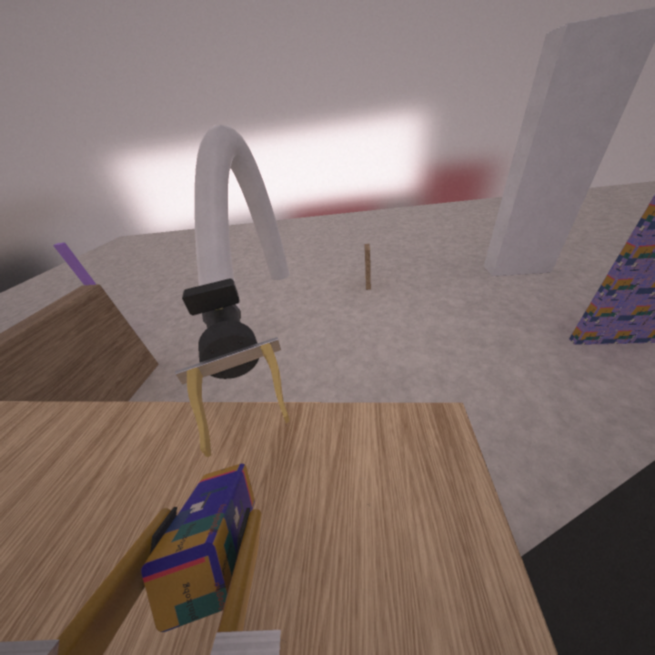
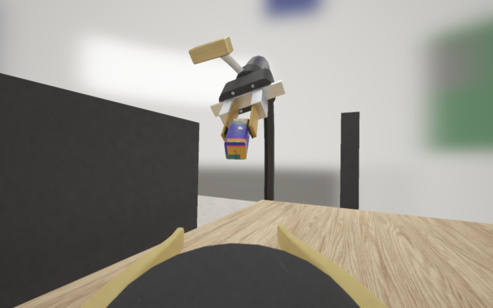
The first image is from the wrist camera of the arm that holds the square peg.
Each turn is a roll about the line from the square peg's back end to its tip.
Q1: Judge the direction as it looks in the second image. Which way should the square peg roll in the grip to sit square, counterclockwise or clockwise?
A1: Counterclockwise

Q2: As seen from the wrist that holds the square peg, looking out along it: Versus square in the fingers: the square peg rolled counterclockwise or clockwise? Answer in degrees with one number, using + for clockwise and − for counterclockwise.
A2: -19.1

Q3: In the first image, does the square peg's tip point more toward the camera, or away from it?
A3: Away

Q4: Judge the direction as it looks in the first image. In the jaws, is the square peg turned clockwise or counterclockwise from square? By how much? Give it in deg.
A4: 19.1° counterclockwise
